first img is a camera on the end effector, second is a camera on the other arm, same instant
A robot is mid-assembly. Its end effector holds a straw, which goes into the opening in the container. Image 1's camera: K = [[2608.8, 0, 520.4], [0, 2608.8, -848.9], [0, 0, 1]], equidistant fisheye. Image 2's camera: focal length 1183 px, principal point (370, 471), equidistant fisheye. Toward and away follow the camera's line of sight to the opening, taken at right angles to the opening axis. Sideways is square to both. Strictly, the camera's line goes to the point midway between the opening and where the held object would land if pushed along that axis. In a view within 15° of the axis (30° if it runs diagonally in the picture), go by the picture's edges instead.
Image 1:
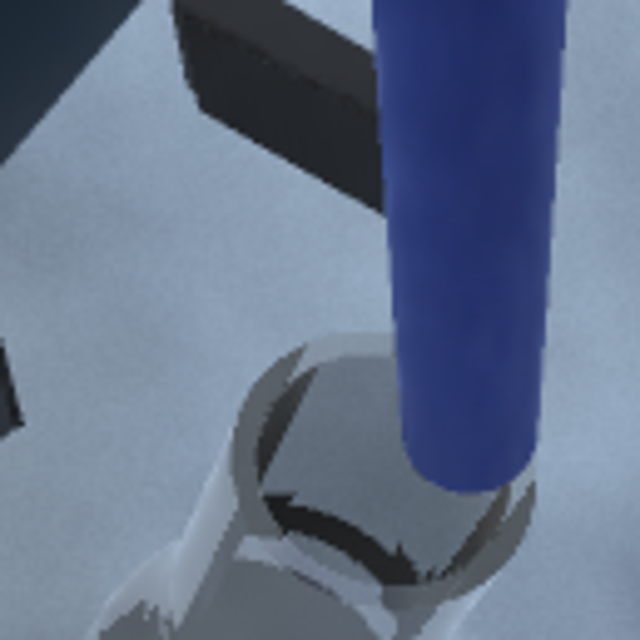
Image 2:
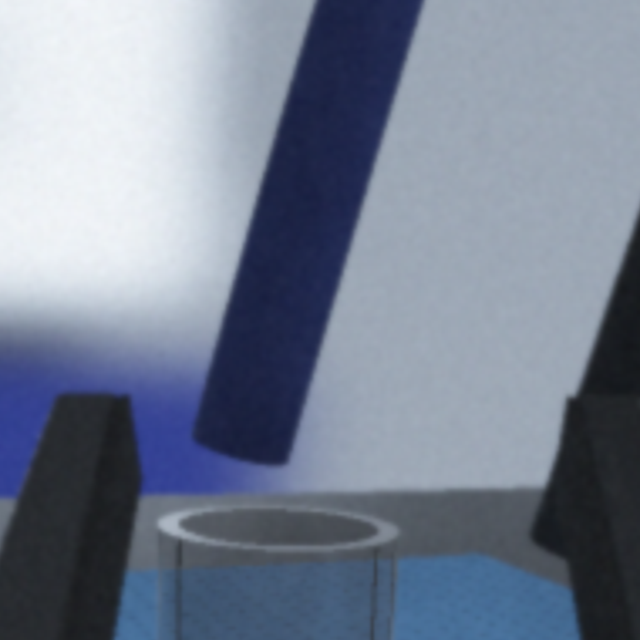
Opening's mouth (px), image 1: (384, 467)
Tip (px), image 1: (470, 431)
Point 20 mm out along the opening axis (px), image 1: (447, 360)
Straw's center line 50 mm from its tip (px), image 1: (469, 142)
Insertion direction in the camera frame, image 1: [-0.25, 0.76, 0.60]
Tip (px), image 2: (240, 448)
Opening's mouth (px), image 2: (278, 526)
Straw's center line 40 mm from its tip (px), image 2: (356, 43)
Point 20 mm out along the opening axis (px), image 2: (287, 314)
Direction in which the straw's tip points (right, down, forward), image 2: [-0.28, 0.94, 0.21]
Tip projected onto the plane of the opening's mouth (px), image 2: (237, 519)
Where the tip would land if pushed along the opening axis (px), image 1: (447, 465)

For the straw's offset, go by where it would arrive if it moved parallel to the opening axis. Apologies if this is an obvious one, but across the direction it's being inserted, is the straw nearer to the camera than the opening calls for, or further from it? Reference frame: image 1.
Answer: further

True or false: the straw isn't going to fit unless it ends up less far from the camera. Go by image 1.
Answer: True

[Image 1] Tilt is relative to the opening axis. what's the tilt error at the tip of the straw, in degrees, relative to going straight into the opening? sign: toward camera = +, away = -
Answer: -10°

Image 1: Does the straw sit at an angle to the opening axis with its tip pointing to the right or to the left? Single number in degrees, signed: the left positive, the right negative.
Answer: -10
